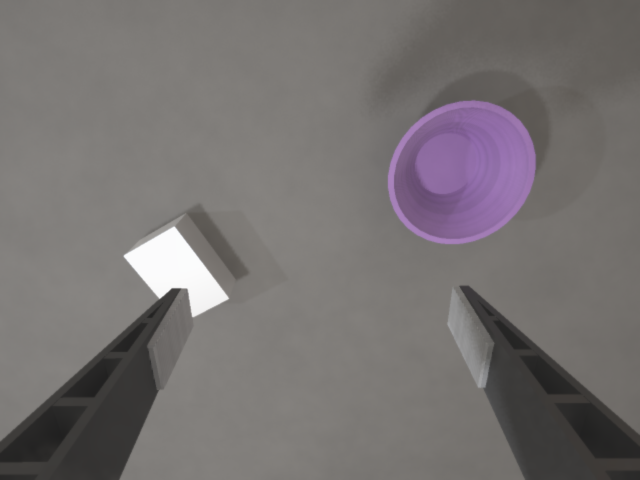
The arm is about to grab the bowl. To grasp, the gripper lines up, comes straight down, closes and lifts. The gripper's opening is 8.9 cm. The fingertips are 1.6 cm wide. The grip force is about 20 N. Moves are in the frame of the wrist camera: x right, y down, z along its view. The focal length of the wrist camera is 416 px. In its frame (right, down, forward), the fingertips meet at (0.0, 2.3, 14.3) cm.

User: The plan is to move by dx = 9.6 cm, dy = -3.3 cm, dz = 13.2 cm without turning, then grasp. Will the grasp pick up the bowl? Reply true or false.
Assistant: false
